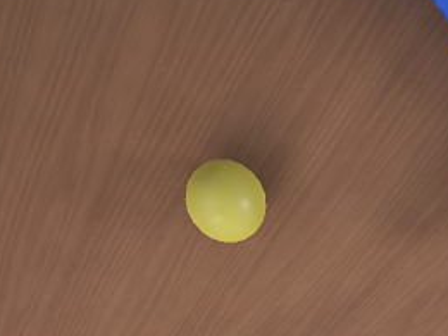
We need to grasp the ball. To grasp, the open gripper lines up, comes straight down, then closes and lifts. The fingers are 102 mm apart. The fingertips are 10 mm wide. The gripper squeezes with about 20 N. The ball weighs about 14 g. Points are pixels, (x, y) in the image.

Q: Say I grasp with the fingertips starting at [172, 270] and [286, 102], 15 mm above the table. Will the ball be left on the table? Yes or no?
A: No
